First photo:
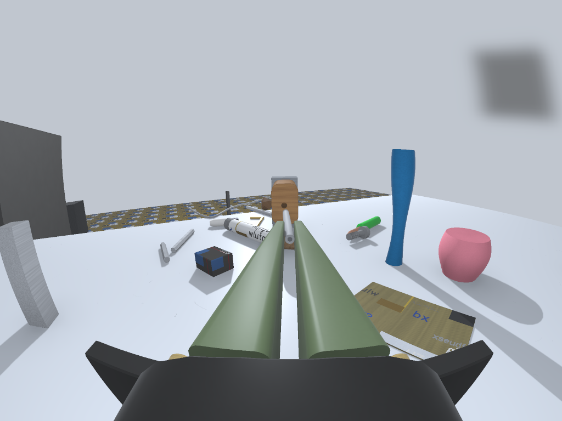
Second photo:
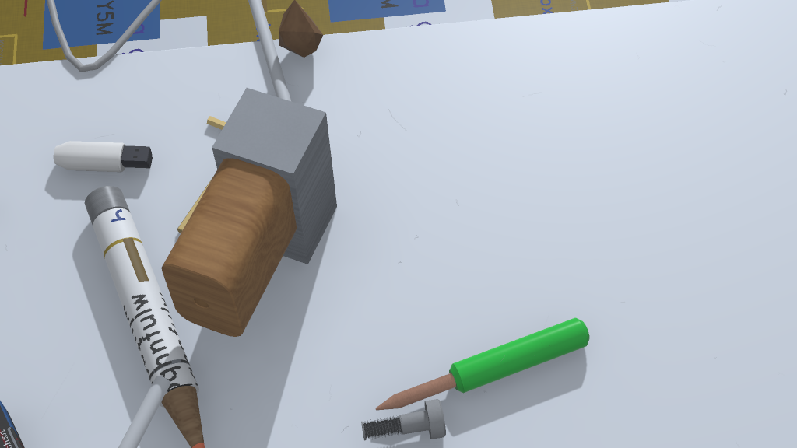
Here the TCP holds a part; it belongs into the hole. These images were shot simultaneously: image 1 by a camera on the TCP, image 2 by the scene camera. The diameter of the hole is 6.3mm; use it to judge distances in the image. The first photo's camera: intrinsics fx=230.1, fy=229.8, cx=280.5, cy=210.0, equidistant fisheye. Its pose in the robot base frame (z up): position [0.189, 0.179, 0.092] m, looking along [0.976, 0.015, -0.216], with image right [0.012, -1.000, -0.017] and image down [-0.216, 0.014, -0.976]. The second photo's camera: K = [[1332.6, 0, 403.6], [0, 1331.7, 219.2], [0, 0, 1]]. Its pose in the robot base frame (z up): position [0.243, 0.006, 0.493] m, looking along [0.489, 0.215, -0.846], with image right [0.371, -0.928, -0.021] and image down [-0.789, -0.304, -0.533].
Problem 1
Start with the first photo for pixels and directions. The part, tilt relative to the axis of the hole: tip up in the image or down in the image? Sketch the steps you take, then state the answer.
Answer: Tip at [285, 212]
50 mm back along its center line: [287, 225]
If it were straight, that would be at [286, 227]
The difference has a component of 2.0 px up in the image
At about 1.27 px/mm, that's 2.0 / 1.27 = 1.6 mm
Its back end leans asin(1.6 / 50) = 2° that way, so its tip points down in the image
Answer: down
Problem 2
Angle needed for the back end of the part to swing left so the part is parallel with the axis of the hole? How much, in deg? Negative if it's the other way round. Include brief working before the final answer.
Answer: Tip at [285, 212]
50 mm back along its center line: [287, 225]
If it were straight, that would be at [286, 227]
The difference has a component of 1.5 px right
At about 1.32 px/mm, that's 1.5 / 1.32 = 1.1 mm
Its back end leans asin(1.1 / 50) = 1° that way, so its tip points left
Answer: 1
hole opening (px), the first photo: [284, 205]
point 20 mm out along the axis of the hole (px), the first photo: [284, 209]
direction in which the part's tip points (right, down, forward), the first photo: [-0.01, -0.19, 0.98]
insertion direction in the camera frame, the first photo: [0.01, -0.22, 0.98]
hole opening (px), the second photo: [200, 303]
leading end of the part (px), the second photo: [163, 380]
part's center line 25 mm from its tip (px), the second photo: [132, 438]
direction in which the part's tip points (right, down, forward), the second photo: [0.35, -0.78, 0.52]
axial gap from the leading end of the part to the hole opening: 34.3 mm
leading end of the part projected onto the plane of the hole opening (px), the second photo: [204, 304]
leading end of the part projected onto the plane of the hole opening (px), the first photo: [285, 205]
